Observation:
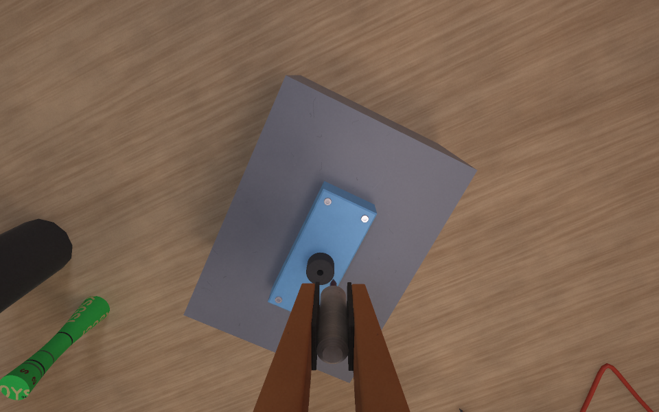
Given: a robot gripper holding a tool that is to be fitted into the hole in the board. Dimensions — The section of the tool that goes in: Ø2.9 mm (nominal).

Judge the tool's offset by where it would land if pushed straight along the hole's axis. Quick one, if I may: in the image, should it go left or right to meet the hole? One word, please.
left
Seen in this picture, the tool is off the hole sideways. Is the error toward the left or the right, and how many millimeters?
Toward the right, 6.9 mm
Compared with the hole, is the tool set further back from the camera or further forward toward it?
Further forward
